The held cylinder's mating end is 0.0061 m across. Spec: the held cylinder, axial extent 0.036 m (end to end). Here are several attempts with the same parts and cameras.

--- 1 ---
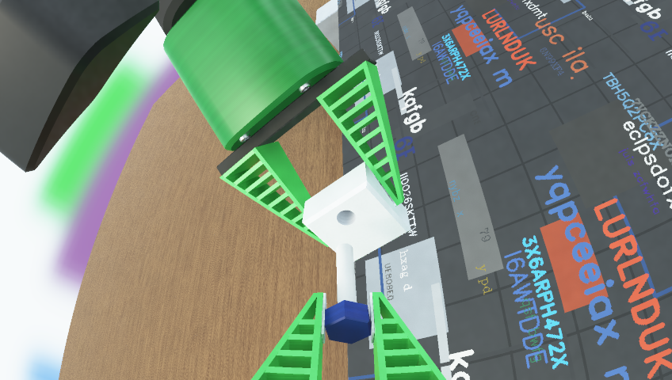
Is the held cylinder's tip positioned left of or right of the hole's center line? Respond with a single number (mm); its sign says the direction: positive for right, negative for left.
-0.7
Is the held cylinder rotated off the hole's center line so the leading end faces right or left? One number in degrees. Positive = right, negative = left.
-2
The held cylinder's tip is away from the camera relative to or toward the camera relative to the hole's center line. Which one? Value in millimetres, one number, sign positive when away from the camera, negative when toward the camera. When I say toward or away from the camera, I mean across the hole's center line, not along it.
1.2
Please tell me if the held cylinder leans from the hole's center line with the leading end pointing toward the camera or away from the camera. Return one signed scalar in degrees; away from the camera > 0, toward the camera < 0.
1

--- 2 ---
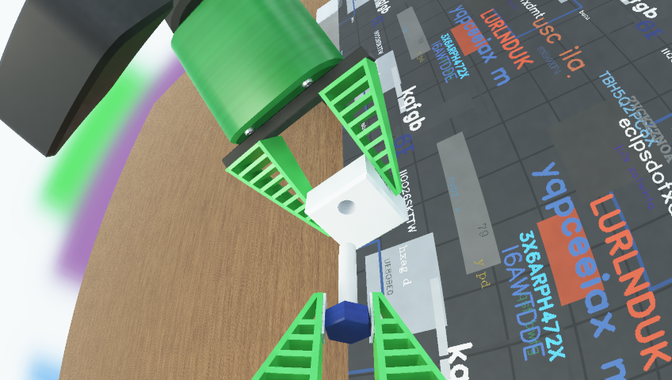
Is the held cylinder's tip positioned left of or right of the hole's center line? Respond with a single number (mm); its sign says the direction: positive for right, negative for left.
0.0
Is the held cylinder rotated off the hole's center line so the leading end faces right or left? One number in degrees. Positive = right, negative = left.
0
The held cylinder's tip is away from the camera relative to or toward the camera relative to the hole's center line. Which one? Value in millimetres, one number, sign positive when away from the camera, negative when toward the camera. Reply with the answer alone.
0.0
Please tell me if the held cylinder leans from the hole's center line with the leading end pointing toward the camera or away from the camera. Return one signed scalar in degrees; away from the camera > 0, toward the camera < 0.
0

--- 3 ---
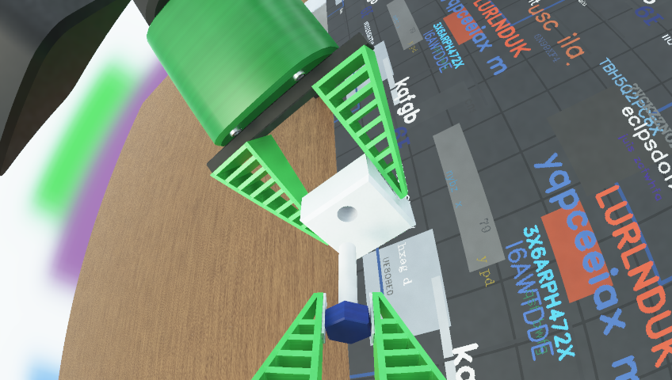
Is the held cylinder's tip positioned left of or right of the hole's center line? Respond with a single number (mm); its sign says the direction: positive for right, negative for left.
-0.8
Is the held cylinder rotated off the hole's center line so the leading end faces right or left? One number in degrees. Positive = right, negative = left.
2
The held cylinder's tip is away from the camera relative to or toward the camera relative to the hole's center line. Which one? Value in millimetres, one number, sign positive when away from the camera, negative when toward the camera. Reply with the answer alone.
7.6
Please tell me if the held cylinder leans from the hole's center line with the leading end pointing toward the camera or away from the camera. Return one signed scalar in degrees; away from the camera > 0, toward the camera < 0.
1

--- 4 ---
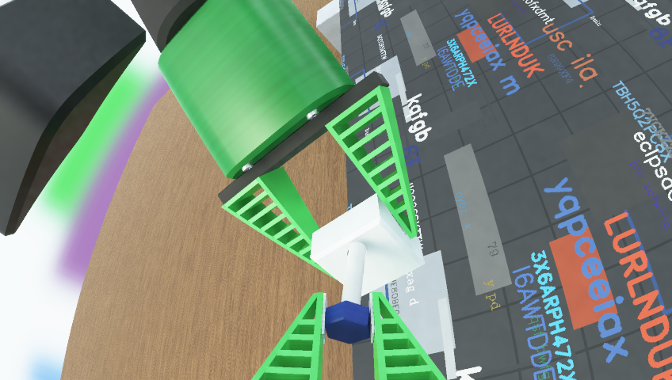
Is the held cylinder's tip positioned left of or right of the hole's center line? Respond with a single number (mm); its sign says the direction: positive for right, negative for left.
0.2
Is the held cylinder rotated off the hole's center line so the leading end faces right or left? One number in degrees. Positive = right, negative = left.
6
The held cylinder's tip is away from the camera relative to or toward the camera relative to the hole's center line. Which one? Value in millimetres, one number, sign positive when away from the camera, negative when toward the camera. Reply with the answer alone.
-4.6
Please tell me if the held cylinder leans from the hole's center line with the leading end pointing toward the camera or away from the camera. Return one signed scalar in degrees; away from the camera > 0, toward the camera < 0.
0

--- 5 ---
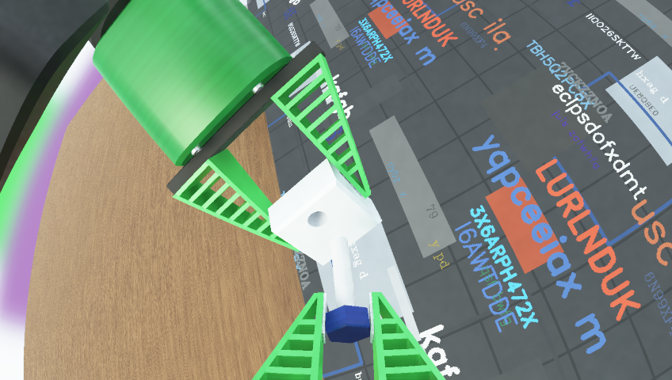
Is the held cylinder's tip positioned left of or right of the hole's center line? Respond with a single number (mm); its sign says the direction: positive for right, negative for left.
4.9
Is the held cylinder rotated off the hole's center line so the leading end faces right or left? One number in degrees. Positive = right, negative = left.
10
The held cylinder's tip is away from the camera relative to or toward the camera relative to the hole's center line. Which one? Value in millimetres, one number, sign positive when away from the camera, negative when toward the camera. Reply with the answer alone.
1.5
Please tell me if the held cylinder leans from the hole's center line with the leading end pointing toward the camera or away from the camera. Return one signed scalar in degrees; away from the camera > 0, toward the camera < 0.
-5

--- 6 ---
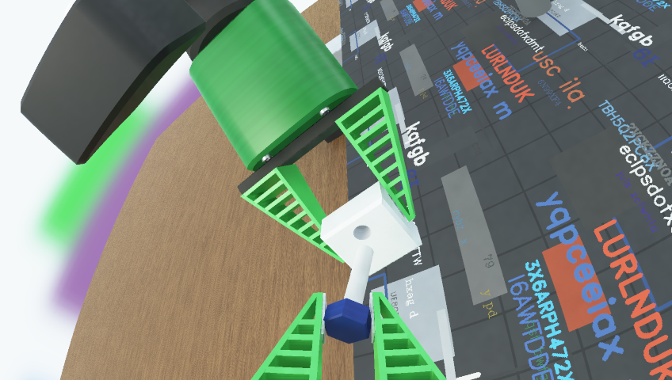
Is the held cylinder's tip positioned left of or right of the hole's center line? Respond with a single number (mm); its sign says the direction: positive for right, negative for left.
0.7
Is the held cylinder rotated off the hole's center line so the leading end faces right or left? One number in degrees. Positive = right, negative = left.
12
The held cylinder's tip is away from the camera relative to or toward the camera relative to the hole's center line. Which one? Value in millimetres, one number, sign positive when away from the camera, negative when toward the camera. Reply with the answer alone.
-6.9
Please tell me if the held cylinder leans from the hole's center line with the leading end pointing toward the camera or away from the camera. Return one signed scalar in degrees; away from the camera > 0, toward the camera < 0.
-2
